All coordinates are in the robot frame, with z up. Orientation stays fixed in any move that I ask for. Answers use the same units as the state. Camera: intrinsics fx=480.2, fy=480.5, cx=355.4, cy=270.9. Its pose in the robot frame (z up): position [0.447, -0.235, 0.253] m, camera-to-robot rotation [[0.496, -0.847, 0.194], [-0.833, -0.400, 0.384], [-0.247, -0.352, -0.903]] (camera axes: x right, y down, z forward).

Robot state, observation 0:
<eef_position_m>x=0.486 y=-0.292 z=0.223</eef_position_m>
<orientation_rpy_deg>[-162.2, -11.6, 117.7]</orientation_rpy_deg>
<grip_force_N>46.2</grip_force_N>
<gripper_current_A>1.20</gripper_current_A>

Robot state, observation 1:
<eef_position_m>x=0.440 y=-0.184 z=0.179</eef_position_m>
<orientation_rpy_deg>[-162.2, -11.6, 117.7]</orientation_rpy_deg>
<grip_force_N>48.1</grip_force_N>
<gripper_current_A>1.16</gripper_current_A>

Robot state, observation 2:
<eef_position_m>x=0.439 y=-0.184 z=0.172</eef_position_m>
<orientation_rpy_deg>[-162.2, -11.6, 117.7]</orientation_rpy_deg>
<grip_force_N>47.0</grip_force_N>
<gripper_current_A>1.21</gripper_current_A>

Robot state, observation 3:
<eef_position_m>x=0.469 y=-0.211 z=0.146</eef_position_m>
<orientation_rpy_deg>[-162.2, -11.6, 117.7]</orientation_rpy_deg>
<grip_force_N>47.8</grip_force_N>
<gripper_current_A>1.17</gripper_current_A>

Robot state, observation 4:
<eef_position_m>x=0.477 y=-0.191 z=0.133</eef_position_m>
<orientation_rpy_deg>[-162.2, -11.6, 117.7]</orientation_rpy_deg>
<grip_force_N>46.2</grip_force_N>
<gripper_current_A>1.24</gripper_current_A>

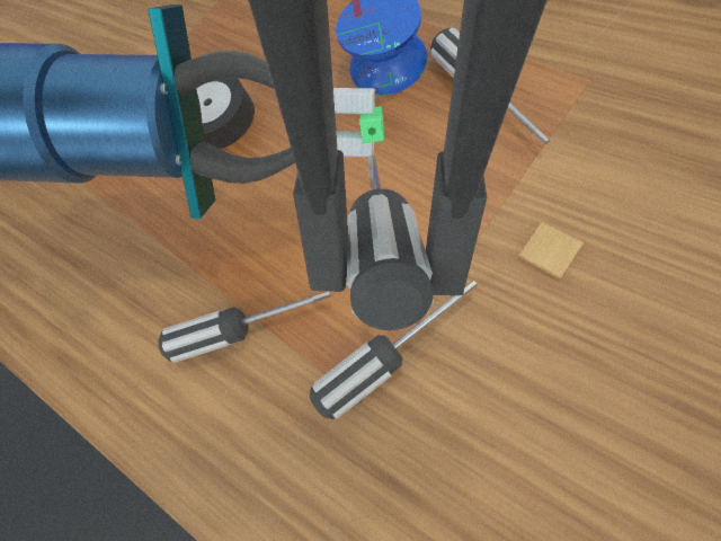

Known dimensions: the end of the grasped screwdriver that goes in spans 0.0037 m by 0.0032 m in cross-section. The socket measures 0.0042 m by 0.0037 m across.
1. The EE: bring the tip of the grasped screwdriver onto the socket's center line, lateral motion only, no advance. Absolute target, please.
x=0.479 y=-0.190 z=0.136
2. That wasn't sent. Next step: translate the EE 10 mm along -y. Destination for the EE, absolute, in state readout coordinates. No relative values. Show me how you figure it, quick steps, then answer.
Now at x=0.477 y=-0.191 z=0.133
Move by x=0.000 y=-0.010 z=0.000
x: 0.477 + 0.000 = 0.477
y: -0.191 - 0.010 = -0.201
z: 0.133 + 0.000 = 0.133
Final answer: x=0.477 y=-0.201 z=0.133
